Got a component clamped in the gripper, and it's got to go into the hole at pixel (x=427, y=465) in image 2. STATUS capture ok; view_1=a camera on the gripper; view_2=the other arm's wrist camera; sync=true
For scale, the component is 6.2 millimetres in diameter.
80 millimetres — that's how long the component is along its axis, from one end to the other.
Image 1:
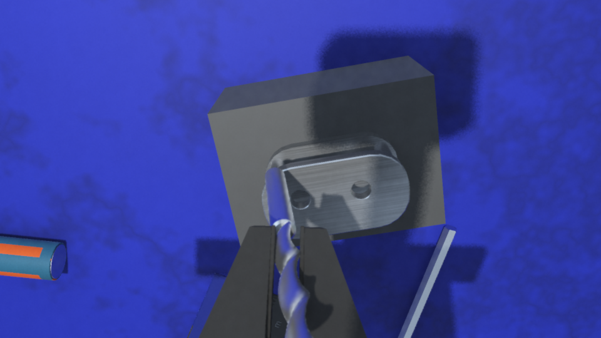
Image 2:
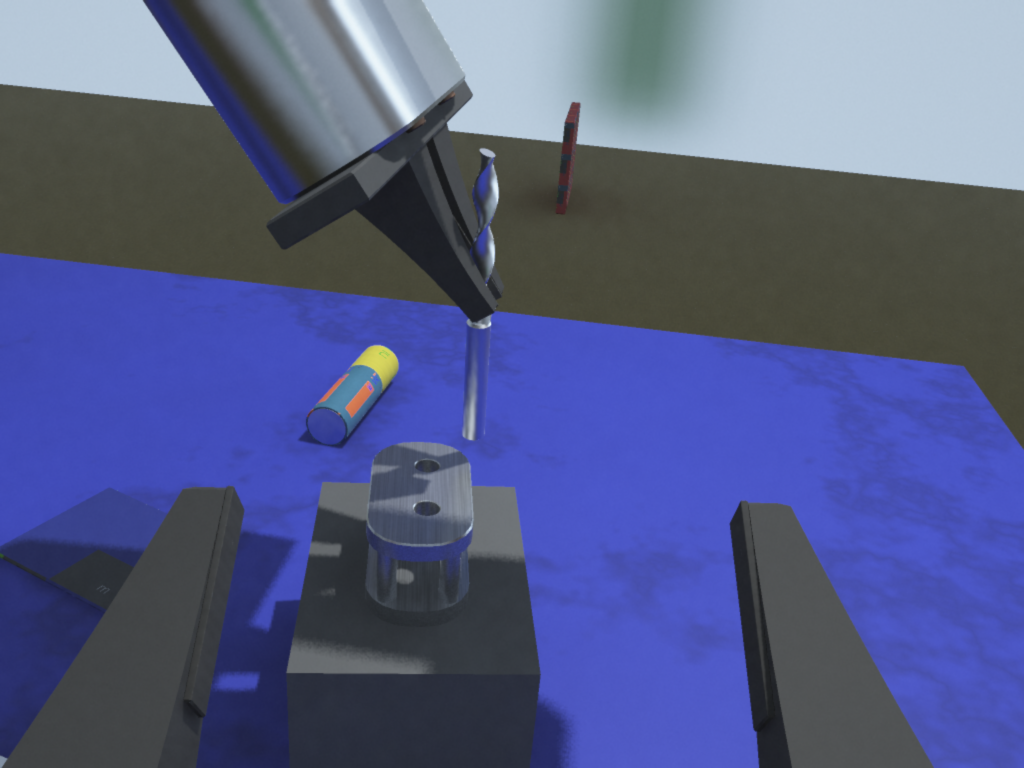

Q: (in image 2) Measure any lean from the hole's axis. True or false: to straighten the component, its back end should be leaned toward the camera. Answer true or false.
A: false
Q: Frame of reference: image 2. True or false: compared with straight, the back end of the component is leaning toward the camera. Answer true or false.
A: true
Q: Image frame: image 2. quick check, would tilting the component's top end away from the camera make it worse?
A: no
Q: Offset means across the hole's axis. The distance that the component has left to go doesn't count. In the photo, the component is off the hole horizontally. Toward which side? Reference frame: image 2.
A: The right side
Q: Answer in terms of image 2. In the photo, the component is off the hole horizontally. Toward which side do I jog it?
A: The left side
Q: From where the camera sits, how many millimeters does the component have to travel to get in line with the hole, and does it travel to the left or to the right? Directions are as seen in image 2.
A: 11.9 mm, to the left
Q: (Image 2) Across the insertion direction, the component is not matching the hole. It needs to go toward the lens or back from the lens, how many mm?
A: Toward the lens, 6.4 mm.
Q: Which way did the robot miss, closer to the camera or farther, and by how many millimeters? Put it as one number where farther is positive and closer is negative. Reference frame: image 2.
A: +6.4 mm
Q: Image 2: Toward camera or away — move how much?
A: 6.4 mm toward the camera.
